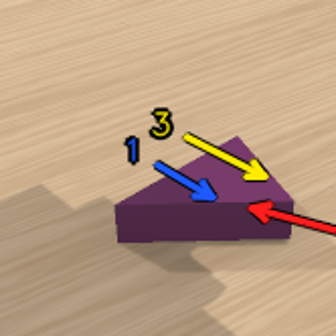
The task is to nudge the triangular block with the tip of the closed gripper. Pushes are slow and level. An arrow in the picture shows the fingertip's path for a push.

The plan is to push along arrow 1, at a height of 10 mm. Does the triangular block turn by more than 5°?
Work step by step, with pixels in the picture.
The push goes from (157, 165) to (212, 197).
In the picture, it goes mostly right.
The center of mass is at (215, 198).
The push's line passes through the center of mass.
Pushing right, through the center of mass, slides it with almost no turn.
Answer: No
